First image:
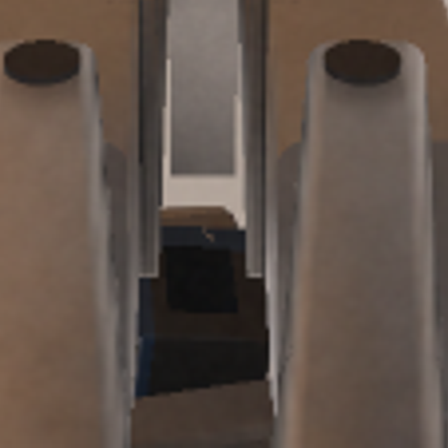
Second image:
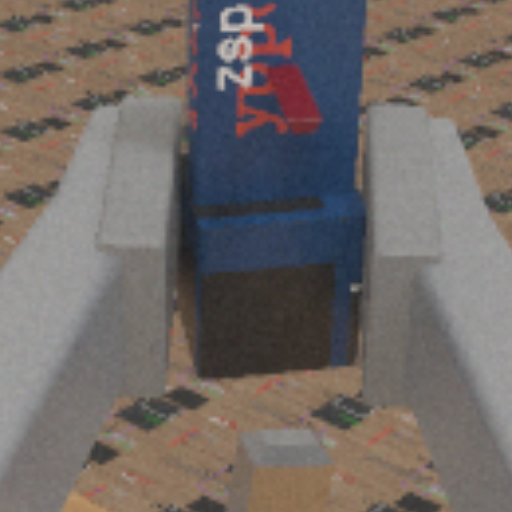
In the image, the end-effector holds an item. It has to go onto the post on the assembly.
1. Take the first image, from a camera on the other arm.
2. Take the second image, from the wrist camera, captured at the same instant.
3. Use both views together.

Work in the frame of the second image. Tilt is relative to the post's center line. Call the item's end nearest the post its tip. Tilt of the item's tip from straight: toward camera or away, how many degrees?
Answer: Away, 8.9°
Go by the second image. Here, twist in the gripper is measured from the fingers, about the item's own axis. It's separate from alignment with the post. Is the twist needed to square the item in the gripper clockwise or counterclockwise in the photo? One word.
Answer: clockwise
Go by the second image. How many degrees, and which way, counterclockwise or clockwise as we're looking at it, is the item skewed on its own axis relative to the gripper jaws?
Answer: 12.7 degrees counterclockwise
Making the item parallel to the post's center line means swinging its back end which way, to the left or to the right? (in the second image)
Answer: right
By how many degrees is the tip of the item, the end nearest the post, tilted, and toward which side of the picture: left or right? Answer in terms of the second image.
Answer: 6.2° to the right
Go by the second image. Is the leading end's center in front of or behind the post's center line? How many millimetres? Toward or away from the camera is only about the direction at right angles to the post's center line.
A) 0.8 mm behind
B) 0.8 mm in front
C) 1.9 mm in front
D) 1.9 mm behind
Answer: C
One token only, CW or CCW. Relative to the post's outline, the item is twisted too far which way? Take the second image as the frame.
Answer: CW
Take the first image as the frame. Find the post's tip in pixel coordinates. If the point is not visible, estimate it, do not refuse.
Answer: (203, 153)
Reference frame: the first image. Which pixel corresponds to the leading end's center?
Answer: (200, 278)
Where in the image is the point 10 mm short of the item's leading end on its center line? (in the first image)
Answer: (189, 362)
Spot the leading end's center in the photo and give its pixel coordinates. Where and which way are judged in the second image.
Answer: (265, 335)
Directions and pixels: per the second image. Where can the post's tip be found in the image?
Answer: (289, 437)
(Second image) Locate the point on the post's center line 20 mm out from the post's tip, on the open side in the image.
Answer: (322, 257)
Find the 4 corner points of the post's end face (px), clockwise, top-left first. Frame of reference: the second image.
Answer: (259, 429), (309, 428), (318, 444), (268, 445)
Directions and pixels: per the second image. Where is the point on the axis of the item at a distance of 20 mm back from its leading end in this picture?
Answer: (271, 154)
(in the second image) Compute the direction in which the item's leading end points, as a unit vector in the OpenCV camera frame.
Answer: [-0.03, 0.89, 0.46]
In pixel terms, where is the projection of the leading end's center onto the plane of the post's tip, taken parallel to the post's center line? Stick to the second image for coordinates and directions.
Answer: (246, 439)
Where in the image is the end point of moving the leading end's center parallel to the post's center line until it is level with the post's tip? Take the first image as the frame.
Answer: (199, 190)
